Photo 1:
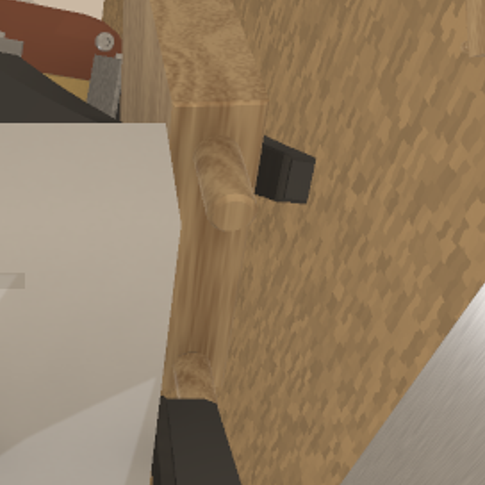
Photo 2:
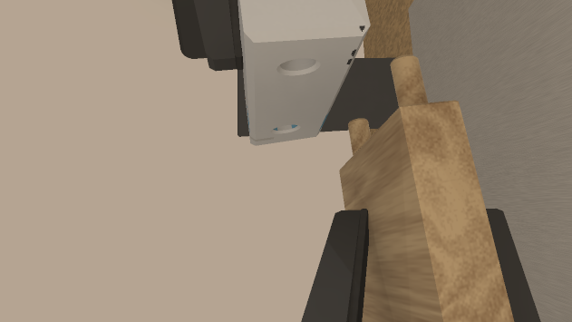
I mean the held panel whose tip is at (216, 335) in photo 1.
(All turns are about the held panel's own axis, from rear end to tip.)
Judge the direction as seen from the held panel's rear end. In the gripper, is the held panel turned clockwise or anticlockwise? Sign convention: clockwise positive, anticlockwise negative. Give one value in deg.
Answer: 20.7

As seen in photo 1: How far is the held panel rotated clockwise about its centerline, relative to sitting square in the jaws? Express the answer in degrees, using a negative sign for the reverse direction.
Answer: -20.7

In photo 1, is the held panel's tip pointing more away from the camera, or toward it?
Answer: Toward

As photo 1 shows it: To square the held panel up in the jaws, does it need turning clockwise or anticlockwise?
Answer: Clockwise
